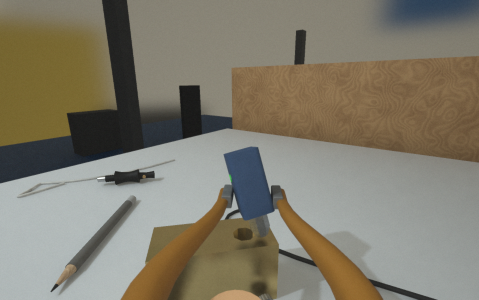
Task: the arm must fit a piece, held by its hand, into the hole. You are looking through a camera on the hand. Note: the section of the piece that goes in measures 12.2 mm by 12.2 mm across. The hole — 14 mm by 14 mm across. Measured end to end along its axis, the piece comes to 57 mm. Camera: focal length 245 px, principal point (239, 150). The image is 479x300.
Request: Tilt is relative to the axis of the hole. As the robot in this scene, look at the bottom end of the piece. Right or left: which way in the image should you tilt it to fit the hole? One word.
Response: left
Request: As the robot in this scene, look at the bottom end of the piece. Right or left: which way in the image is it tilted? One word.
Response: right
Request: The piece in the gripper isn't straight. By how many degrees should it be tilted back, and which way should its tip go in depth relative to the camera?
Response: 11°, tip away from the camera
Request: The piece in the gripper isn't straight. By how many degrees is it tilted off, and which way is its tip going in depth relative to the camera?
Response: 11°, tip toward the camera
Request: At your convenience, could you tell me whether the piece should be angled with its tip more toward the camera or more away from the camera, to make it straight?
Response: Away
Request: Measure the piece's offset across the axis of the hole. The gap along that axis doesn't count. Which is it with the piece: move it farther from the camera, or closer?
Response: Move it farther from the camera, 5.4 mm.
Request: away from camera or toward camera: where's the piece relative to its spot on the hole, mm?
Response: toward camera, 5.4 mm
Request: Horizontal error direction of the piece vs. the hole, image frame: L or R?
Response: R
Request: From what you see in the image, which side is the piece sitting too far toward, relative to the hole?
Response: The right
